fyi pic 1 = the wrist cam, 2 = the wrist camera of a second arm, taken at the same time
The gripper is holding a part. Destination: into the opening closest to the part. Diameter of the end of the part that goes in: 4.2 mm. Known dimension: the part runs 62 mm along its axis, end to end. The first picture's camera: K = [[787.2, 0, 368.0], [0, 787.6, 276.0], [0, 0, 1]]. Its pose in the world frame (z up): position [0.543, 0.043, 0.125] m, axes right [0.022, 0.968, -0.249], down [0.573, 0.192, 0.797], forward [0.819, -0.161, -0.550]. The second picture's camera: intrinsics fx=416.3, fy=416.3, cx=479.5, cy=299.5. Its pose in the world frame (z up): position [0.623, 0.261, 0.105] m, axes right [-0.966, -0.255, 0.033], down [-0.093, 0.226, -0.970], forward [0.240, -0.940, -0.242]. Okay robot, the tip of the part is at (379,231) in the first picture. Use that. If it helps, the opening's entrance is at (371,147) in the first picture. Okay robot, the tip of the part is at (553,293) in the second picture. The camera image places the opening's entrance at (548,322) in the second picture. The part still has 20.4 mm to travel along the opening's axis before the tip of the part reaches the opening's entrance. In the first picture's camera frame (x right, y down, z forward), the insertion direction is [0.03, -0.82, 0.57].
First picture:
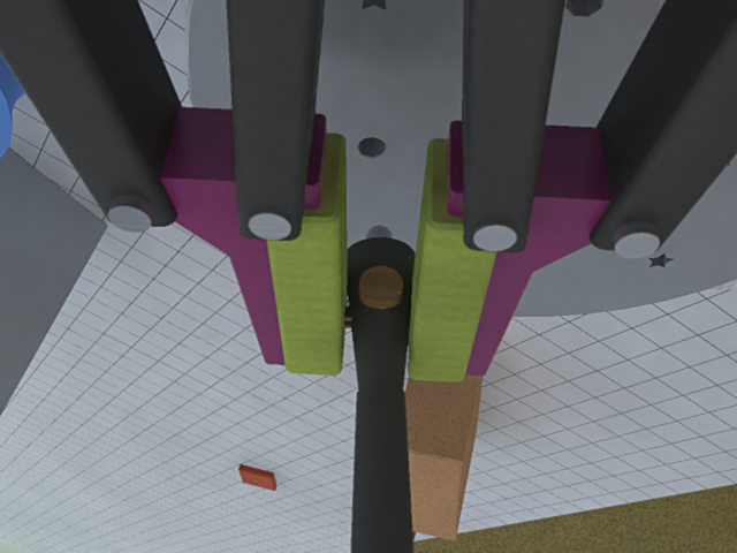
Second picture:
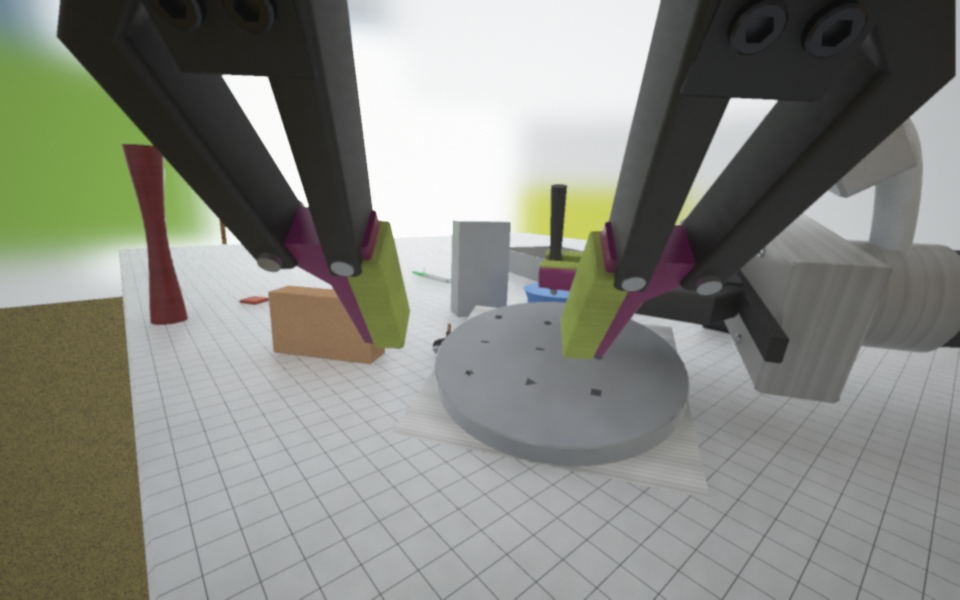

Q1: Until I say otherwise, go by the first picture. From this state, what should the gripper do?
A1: Shift the part 1.7 mm left and 2.6 mm farther from the camera. Then guide it straight in.
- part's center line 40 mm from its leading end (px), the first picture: (381,479)
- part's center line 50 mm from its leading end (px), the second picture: (557,208)
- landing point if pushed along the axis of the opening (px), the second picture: (551,324)
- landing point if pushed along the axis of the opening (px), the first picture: (382,137)
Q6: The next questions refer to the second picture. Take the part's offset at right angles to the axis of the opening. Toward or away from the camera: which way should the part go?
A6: Away from the camera
